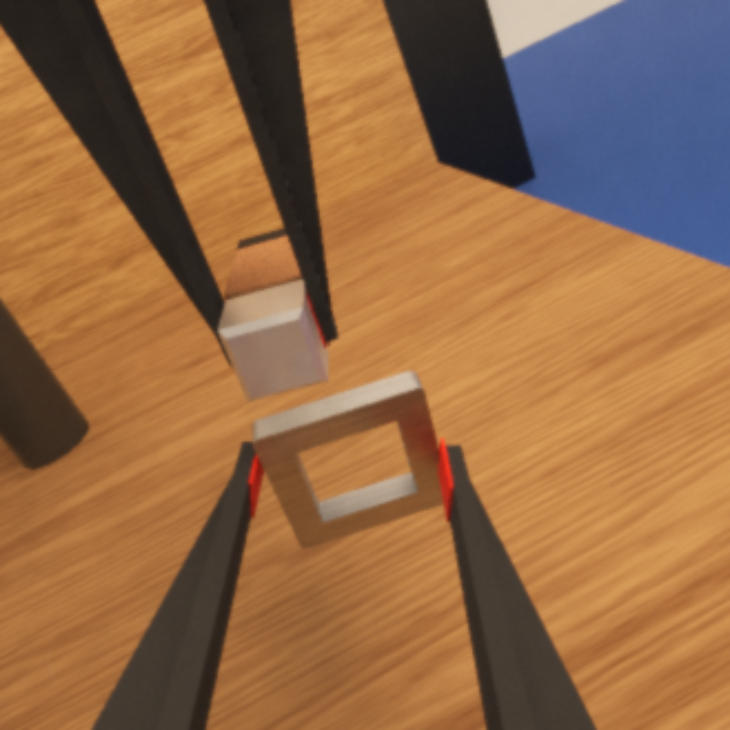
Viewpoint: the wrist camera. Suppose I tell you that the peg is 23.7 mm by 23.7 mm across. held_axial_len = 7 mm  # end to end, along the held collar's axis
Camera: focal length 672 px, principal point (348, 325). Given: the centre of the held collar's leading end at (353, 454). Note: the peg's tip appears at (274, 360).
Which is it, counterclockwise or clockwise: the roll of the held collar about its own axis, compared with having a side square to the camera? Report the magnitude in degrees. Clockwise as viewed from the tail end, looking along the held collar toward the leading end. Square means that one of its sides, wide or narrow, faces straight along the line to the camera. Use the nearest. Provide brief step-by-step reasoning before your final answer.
Across its leading end, its midline runs from (275, 479) to (430, 429)
Square to the camera, that would run from (274, 476) to (431, 432)
So it's rolled about 3° counterclockwise
Final answer: counterclockwise, 3°

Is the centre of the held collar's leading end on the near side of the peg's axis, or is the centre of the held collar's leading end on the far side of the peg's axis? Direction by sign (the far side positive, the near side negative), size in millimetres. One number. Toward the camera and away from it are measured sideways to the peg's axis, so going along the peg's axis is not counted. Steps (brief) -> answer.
Leading end at (353, 454), peg at (274, 360)
Gap along the axis ≈ 27.9 mm
Pushed straight on, it lands at (348, 391)
Its miss has a component of 30.5 px to the far side
Scale that way ≈ 3.15 px/mm
Offset = 30.5 / 3.15 = 9.7 mm
Final answer: 9.7

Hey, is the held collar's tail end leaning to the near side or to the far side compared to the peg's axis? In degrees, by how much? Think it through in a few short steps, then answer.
Leading end at (353, 454)
10 mm back along its center line: (361, 484)
If it were straight, that would be at (355, 481)
The difference has a component of 3.4 px to the far side
At about 3.47 px/mm, that's 3.4 / 3.47 = 1.0 mm
Its tail end leans asin(1.0 / 10) = 6° that way, so its leading end points to the near side
Final answer: far side, 6°

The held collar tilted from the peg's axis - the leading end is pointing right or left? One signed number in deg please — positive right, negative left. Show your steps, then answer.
Leading end at (353, 454)
10 mm back along its center line: (361, 484)
If it were straight, that would be at (355, 481)
The difference has a component of 6.3 px right
At about 4.41 px/mm, that's 6.3 / 4.41 = 1.4 mm
Its tail end leans asin(1.4 / 10) = 8° that way, so its leading end points left
Final answer: -8

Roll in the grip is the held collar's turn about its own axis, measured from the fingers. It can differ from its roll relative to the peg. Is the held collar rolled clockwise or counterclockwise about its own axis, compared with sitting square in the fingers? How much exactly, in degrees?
counterclockwise, 15°
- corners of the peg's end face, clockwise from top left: (226, 338), (298, 319), (319, 380), (251, 398)
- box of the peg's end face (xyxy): [226, 319, 319, 398]
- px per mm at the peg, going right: 3.7
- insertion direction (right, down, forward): [-0.04, -0.45, 0.89]
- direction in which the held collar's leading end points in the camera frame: [-0.18, -0.54, 0.82]
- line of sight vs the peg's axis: 30°
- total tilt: 10°
